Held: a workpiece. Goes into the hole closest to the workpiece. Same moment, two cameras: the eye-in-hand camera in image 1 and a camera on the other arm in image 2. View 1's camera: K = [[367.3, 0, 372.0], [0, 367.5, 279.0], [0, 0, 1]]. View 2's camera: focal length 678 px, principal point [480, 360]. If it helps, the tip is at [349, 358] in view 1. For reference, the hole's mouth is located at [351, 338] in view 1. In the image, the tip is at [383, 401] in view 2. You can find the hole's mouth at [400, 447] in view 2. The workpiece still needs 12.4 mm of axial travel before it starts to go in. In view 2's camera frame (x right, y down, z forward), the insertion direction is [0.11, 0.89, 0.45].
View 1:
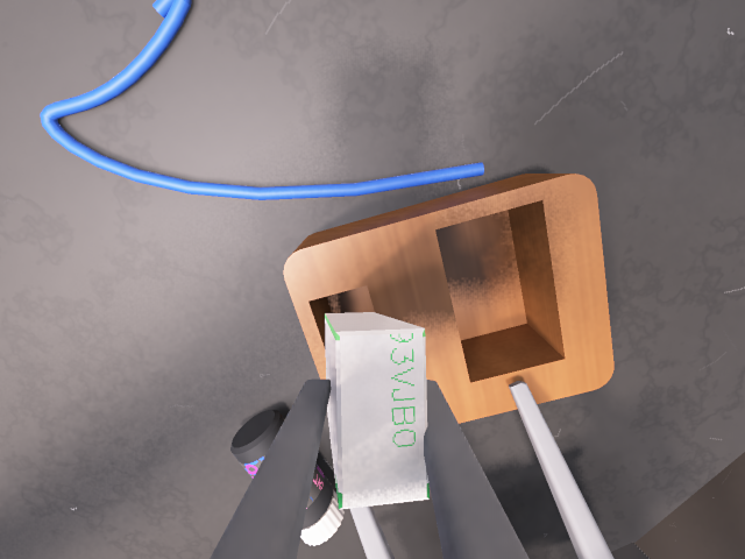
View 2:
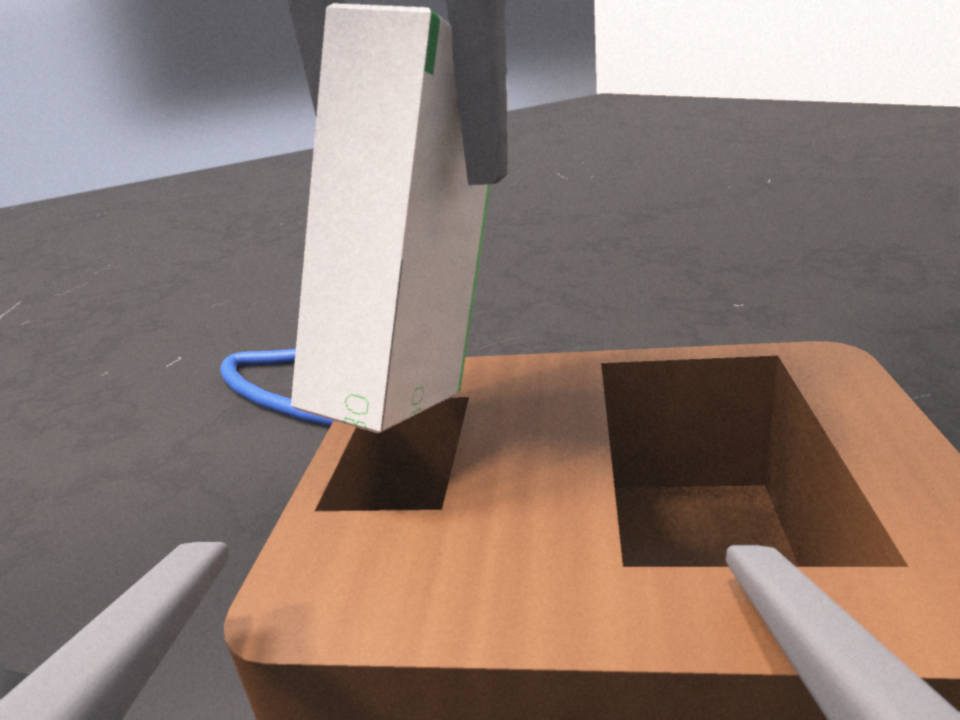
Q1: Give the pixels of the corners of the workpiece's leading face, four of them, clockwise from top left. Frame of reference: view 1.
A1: [327, 315], [370, 314], [372, 400], [328, 403]

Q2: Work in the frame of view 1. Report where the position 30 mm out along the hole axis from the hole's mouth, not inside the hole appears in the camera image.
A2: [348, 377]

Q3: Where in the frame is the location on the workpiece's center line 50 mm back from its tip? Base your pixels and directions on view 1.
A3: [370, 394]

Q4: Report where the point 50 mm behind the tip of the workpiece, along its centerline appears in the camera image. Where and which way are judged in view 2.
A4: [415, 138]

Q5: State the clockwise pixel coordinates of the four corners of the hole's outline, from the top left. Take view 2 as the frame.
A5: [369, 400], [469, 396], [442, 509], [314, 511]

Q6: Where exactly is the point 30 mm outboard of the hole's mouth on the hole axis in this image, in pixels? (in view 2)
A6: [375, 314]

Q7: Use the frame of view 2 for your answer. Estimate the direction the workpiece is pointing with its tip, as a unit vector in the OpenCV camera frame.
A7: [-0.15, 0.96, 0.22]

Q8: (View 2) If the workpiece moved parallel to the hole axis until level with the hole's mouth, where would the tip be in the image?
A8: [393, 453]

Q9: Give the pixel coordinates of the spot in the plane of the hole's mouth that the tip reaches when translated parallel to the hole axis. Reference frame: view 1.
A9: [351, 343]

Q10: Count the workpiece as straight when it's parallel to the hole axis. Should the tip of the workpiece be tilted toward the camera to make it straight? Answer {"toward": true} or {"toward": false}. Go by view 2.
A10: {"toward": false}

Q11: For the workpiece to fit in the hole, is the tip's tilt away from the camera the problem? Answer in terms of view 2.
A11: No

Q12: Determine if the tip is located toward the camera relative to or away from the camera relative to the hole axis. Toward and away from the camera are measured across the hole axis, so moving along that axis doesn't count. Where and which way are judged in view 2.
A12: Toward

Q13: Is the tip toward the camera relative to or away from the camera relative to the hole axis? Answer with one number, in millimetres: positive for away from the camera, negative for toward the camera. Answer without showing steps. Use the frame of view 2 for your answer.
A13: -1.8

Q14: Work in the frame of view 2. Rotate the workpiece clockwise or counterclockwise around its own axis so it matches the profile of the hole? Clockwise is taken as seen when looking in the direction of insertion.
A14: Counterclockwise

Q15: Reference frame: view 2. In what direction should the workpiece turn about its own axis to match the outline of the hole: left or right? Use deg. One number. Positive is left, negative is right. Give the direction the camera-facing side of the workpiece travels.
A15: -16

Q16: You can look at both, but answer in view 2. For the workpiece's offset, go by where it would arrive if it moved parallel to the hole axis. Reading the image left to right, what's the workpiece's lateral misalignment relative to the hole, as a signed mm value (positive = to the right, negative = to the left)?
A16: -1.6 mm

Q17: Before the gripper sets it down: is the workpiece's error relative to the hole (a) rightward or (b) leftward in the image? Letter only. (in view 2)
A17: b

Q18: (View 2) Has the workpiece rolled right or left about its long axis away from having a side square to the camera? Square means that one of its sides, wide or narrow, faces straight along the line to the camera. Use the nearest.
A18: Left

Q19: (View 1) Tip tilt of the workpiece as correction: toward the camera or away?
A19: As correction, the tip should be tilted 19° toward the camera.

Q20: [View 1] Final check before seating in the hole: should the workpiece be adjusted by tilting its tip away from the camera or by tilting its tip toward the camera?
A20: It should be adjusted by tilting its tip 19° toward the camera.
